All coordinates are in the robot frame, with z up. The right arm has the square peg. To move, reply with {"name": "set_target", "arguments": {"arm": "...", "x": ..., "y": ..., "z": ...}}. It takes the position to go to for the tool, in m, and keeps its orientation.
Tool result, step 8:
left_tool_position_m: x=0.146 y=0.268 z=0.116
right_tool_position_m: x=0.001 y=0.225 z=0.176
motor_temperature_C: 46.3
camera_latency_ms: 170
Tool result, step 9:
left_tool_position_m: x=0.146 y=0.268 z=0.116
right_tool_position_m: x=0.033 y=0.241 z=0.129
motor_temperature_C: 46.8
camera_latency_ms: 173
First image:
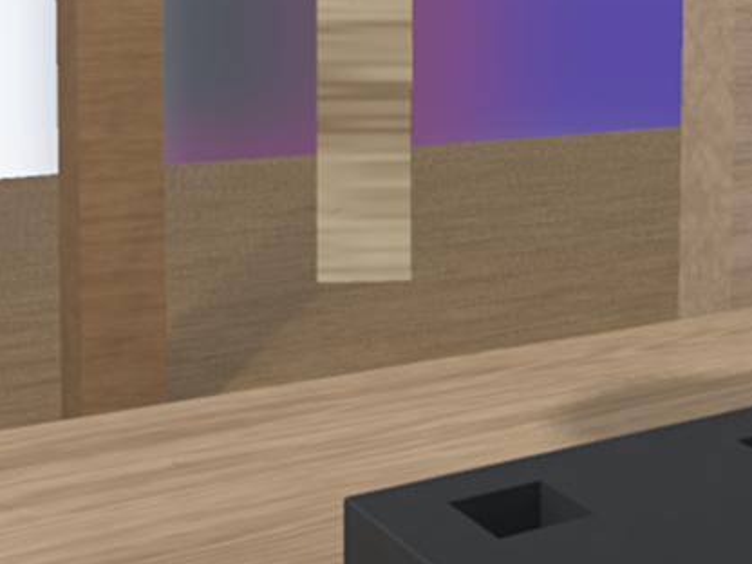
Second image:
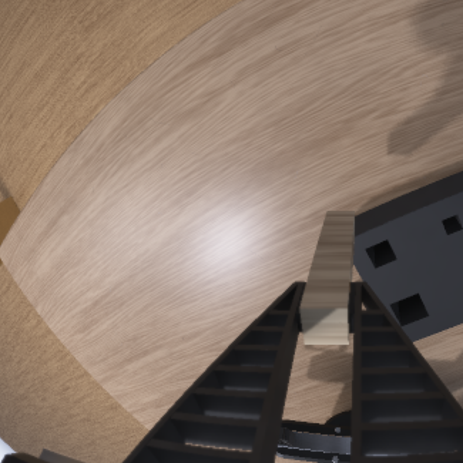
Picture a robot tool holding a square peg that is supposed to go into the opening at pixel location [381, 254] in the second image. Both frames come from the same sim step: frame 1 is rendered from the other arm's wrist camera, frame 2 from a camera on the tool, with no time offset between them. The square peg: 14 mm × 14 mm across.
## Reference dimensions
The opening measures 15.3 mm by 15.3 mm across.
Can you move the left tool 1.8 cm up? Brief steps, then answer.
Now at x=0.146 y=0.268 z=0.116
Move by x=0.000 y=0.000 z=0.018
x: 0.146 + 0.000 = 0.146
y: 0.268 + 0.000 = 0.268
z: 0.116 + 0.018 = 0.134
=> {"name": "set_target", "arguments": {"arm": "left", "x": 0.146, "y": 0.268, "z": 0.134}}
